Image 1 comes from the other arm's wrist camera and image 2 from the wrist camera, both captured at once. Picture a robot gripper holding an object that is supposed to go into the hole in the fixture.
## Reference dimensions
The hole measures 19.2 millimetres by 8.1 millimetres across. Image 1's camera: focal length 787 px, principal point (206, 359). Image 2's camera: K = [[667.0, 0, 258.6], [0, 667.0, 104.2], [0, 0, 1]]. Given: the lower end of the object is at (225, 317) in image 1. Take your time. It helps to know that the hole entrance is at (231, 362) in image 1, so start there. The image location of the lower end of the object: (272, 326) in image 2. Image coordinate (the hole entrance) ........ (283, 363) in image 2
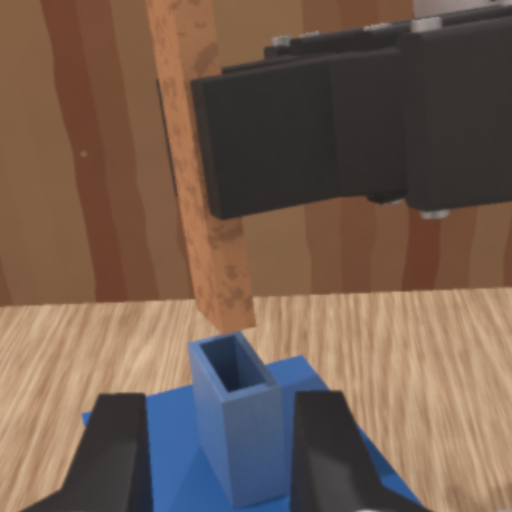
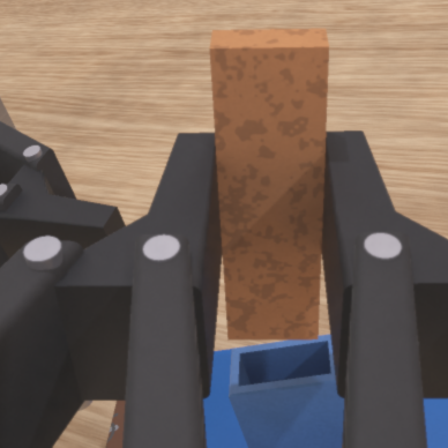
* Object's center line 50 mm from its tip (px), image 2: (270, 112)
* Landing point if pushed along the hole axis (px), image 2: (283, 361)
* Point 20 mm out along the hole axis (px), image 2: (262, 295)
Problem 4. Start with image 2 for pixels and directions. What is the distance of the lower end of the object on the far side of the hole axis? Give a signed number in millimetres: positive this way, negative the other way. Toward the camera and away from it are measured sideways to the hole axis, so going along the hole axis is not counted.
0
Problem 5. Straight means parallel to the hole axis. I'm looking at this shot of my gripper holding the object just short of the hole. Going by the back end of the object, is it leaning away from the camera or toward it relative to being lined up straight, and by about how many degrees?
Toward the camera, 3.1°
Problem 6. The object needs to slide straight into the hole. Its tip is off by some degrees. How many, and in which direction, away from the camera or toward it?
3.1 degrees, away from the camera.
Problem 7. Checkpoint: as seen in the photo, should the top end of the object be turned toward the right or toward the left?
left
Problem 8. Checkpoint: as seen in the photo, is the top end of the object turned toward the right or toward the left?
right
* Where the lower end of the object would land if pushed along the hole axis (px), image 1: (229, 362)
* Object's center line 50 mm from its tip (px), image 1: (184, 46)
